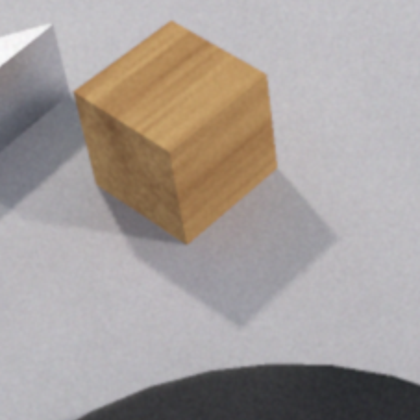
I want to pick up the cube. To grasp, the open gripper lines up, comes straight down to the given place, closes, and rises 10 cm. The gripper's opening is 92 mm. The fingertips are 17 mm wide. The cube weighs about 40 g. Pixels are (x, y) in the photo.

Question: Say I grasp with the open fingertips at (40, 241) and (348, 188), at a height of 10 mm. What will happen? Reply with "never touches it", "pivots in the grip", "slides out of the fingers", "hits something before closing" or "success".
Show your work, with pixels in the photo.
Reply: Way in: clear.
The fingers overlap it by 31 mm from their tips.
They meet a corner or a slope.
That's too steep for friction to hold.
Answer: slides out of the fingers
